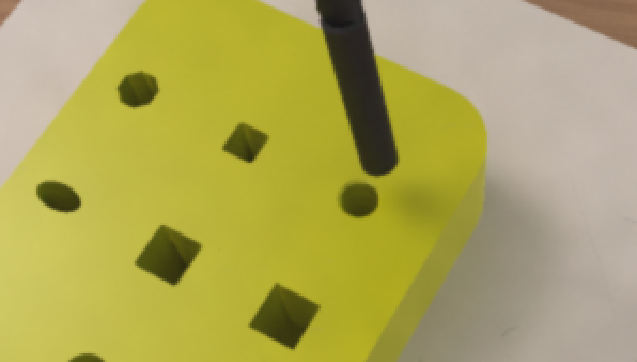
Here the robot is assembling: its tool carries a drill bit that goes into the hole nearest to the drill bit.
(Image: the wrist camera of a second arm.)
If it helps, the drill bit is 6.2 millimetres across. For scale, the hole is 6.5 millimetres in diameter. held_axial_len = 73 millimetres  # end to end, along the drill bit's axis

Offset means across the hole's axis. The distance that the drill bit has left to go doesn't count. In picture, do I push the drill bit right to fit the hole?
No
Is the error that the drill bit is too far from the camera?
Yes
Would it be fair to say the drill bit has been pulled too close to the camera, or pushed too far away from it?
pushed
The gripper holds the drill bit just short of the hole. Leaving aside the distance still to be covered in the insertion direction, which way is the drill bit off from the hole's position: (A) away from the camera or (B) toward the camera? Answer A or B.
A
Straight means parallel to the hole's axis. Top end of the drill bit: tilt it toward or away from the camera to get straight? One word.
toward
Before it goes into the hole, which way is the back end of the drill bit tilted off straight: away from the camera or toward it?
The back end is tilted 10° away from the camera.
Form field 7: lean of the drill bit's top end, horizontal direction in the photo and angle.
Left, 5°
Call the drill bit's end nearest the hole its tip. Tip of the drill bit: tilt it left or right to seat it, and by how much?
Left by 5°
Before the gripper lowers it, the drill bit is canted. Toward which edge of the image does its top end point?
Left
